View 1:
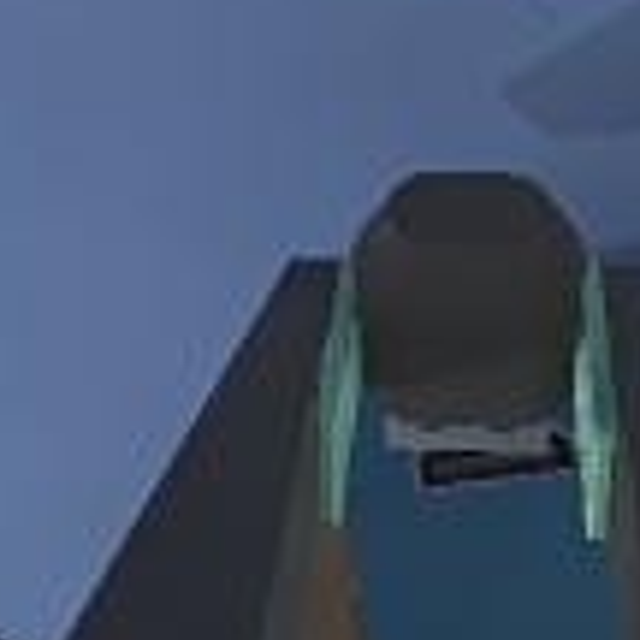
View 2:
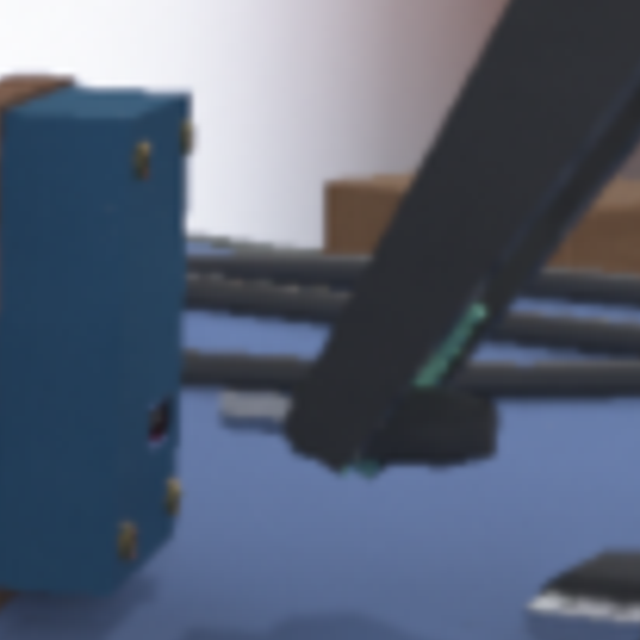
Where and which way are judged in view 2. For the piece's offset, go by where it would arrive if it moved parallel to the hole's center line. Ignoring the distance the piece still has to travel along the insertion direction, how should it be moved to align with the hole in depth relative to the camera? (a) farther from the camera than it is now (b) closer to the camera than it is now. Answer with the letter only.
b
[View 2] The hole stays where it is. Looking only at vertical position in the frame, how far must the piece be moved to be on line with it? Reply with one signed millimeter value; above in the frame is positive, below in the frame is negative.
-1.8 mm
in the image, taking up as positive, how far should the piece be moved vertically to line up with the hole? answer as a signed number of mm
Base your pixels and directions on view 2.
-1.8 mm
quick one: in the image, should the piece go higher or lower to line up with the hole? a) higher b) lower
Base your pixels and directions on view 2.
b
